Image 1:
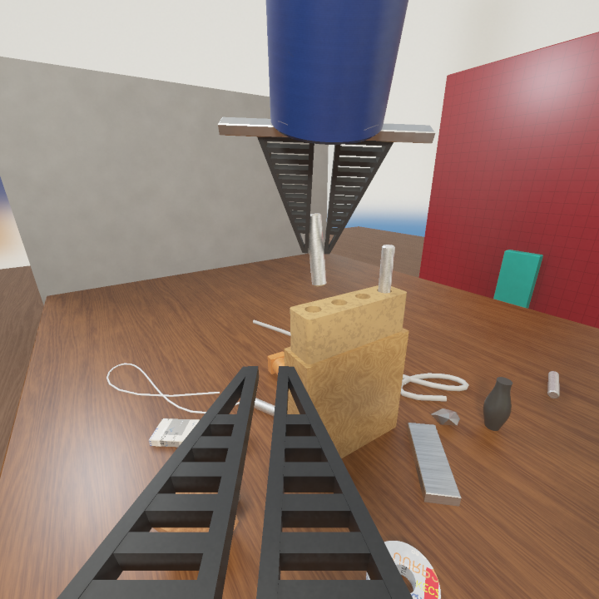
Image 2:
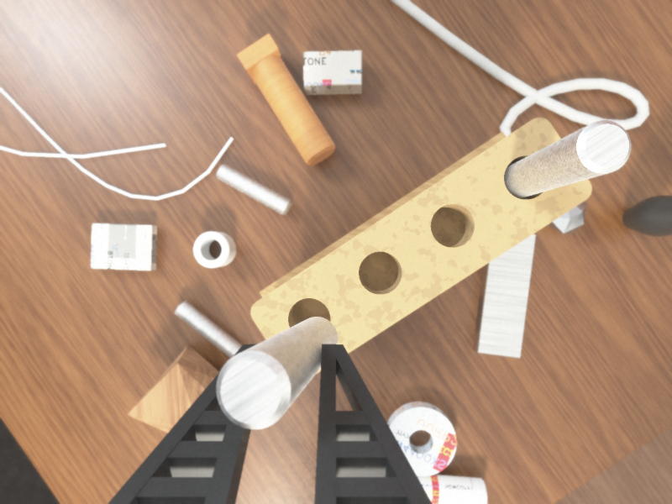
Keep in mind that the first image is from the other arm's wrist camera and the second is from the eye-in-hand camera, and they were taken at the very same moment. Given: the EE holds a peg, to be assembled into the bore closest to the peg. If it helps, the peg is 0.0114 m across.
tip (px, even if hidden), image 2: (317, 337)
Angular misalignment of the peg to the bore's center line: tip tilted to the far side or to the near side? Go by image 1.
near side
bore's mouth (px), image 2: (309, 319)
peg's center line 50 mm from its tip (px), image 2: (259, 385)
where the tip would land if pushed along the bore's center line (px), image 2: (323, 323)
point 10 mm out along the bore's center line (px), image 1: (313, 297)
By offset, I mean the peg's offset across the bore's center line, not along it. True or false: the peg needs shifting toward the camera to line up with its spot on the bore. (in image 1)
False
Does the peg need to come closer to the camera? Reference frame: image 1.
No.
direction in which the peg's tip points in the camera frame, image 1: [0.10, 0.95, 0.30]
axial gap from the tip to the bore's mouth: 21.3 mm
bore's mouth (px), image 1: (313, 309)
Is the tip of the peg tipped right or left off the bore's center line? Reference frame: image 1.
right
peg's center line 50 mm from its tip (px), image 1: (313, 219)
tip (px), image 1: (319, 284)
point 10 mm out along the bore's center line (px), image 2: (305, 325)
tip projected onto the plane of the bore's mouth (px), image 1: (318, 309)
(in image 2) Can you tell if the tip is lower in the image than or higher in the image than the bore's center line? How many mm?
lower, 1.1 mm
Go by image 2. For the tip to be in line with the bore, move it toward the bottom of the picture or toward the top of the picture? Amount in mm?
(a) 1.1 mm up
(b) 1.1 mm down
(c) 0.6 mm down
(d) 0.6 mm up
a
